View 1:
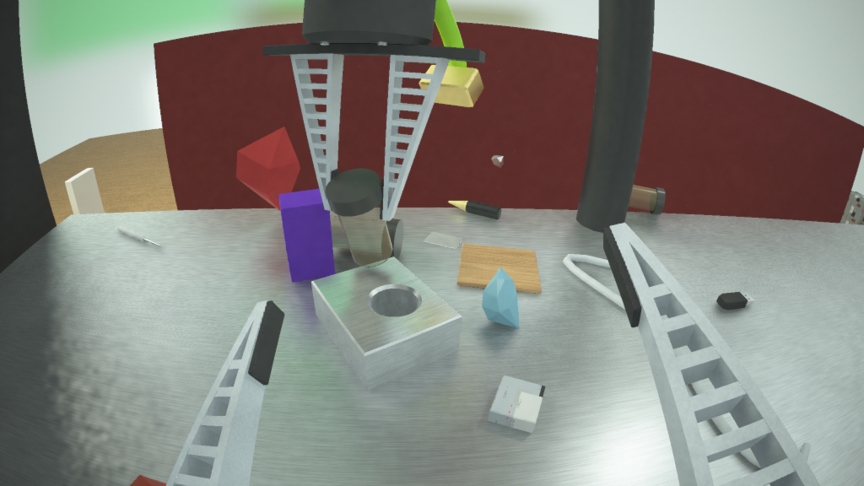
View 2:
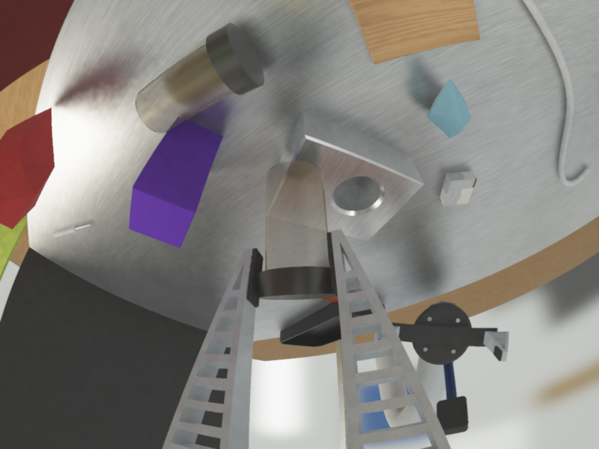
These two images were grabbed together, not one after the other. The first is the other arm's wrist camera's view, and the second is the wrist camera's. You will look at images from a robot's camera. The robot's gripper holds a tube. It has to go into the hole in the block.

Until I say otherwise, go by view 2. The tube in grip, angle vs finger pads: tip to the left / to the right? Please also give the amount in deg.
Right, 5°

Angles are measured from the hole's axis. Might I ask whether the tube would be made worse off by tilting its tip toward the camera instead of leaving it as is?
Yes

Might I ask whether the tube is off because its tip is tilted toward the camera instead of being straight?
Yes

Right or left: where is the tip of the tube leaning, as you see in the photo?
right

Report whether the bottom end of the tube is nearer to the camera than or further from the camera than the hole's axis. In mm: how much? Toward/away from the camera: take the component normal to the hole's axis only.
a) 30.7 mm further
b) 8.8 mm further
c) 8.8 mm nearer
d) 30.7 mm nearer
d

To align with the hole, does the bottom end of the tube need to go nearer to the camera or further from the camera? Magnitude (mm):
Further, 30.7 mm
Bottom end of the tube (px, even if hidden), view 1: (372, 252)
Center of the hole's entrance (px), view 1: (394, 299)
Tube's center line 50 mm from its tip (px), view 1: (355, 195)
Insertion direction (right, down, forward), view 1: [-0.04, 0.88, 0.48]
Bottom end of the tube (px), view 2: (294, 175)
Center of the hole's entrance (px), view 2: (357, 197)
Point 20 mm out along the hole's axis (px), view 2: (363, 223)
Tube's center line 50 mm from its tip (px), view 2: (298, 278)
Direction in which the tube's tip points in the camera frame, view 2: [-0.04, -0.94, 0.35]
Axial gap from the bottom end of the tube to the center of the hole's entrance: 8.5 mm
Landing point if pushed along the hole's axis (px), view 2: (294, 164)
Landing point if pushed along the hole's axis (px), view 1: (373, 263)
